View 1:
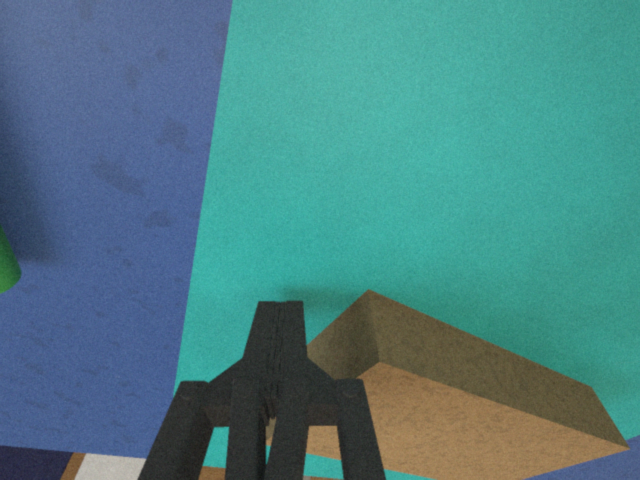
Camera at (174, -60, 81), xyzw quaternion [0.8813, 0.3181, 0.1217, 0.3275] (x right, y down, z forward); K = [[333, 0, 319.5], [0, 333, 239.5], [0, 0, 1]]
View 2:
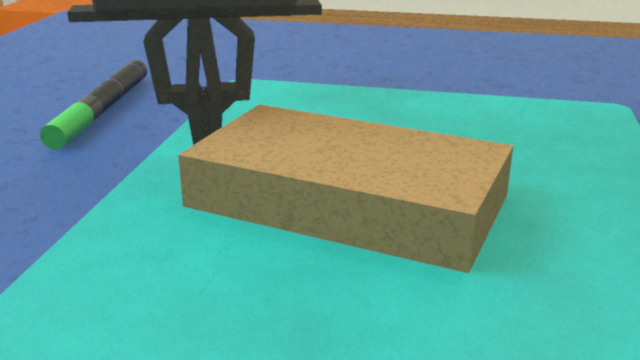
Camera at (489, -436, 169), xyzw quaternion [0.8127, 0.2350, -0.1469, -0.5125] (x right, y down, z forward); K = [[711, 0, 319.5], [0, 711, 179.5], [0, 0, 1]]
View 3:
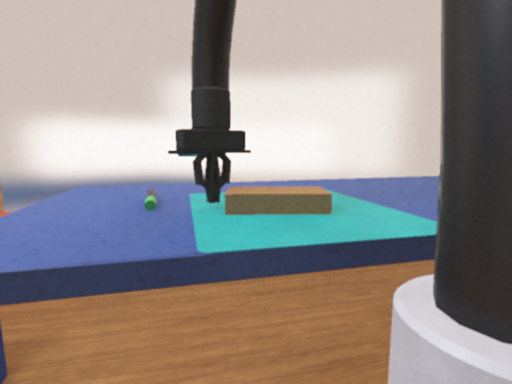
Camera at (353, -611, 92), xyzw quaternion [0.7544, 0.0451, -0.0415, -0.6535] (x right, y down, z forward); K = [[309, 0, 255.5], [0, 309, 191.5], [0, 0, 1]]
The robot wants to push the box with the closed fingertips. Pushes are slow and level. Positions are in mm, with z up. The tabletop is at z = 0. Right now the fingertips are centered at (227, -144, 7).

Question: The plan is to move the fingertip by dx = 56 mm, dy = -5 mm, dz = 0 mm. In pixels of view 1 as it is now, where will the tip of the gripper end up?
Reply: (379, 367)

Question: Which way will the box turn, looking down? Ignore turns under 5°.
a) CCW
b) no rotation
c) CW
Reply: b
